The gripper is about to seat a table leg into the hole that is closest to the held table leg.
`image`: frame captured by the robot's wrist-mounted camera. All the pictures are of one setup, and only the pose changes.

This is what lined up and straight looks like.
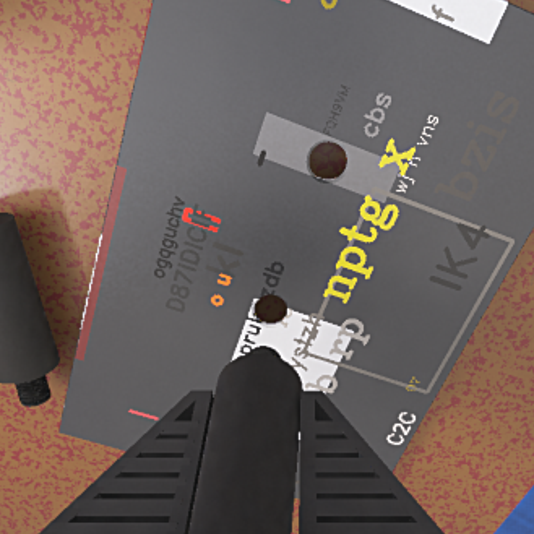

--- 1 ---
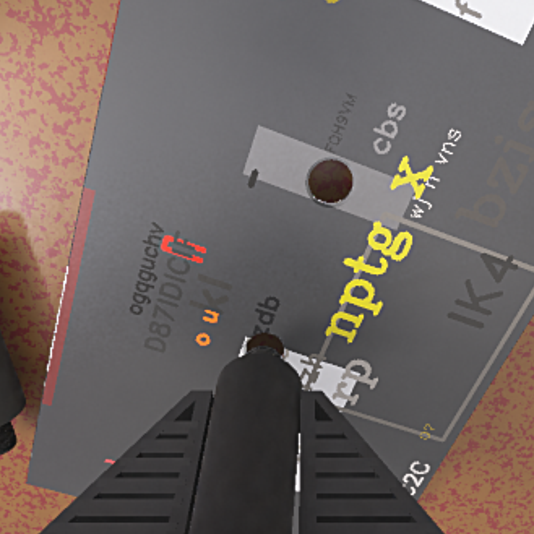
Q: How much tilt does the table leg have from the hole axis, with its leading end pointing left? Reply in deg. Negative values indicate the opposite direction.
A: 0
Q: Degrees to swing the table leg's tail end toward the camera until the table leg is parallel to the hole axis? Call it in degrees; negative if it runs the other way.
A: 0
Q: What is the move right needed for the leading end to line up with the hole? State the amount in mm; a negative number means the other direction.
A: 0
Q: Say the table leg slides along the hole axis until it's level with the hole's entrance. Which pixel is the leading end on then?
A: [264, 351]
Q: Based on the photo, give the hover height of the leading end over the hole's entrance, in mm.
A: 5 mm

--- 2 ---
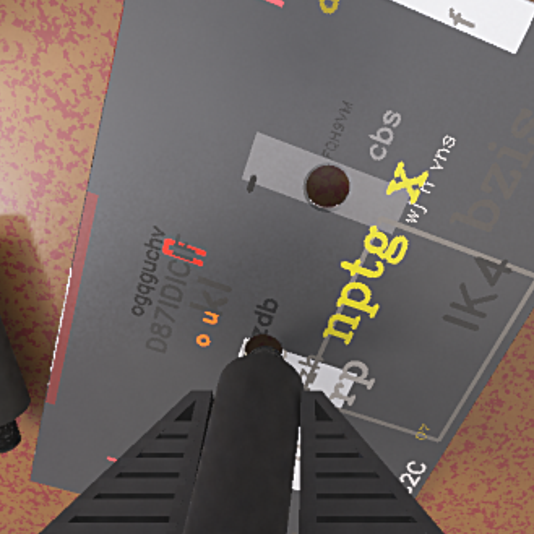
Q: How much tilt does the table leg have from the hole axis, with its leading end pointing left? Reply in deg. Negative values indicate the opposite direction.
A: -1
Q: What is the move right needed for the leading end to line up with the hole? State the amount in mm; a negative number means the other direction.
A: -1
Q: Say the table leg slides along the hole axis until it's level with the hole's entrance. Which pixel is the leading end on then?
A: [268, 347]
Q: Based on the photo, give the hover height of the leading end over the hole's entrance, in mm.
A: 7 mm

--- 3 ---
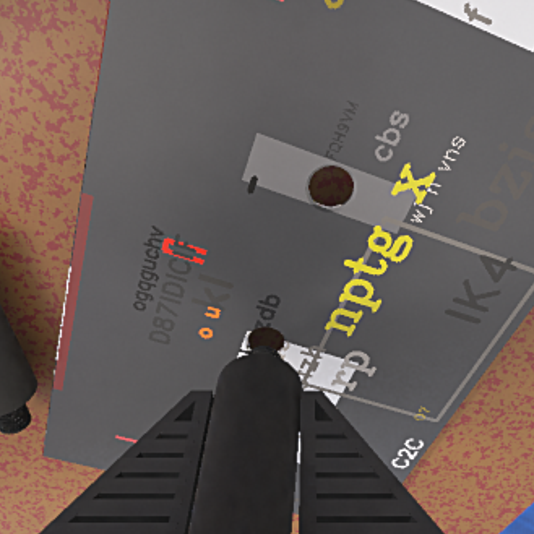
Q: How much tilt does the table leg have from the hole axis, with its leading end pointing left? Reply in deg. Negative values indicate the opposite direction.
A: -1
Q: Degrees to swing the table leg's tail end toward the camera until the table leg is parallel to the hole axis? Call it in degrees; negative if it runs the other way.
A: -9
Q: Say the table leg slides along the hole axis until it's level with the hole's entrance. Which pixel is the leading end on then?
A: [266, 339]
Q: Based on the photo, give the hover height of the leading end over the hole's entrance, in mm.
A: 9 mm

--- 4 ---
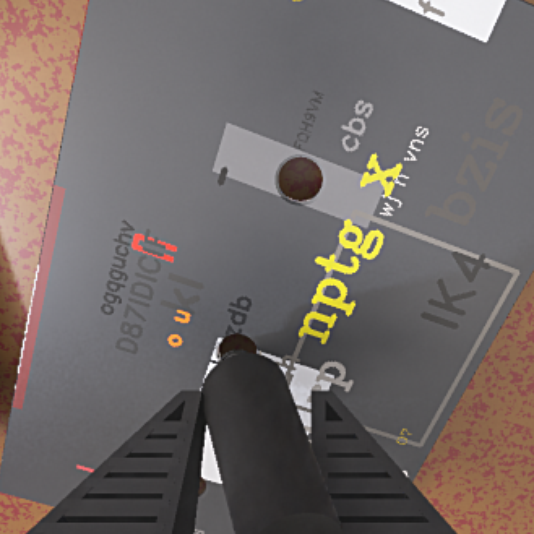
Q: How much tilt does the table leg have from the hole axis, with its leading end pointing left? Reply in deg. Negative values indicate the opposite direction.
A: +15
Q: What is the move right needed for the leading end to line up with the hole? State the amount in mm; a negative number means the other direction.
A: 0
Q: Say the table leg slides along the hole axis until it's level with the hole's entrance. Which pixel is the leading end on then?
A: [237, 358]
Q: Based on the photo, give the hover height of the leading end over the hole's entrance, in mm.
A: 4 mm
